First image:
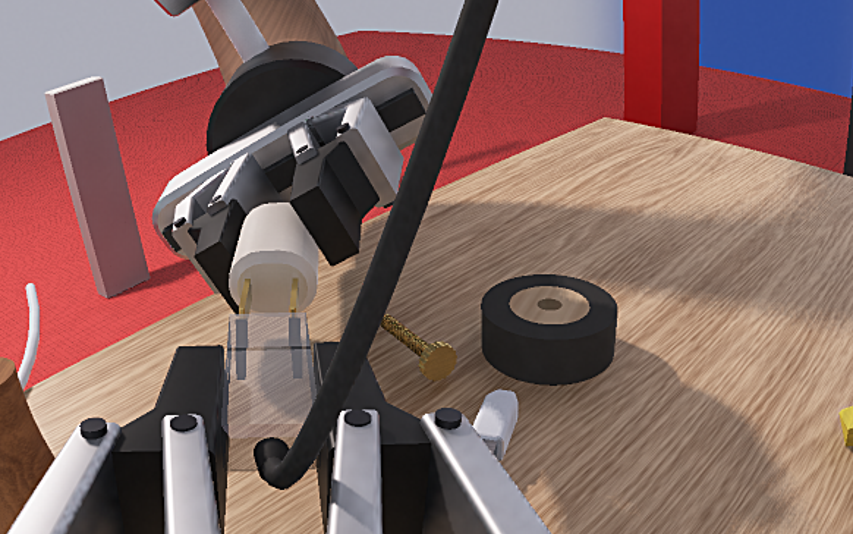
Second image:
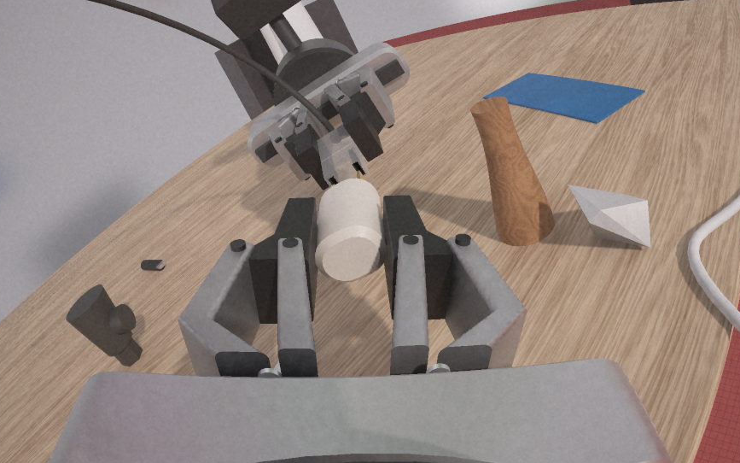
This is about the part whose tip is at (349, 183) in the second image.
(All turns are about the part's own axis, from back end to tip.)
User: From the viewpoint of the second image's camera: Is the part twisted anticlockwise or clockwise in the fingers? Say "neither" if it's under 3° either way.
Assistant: anticlockwise

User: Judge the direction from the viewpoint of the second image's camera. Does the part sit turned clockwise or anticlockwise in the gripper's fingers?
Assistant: anticlockwise
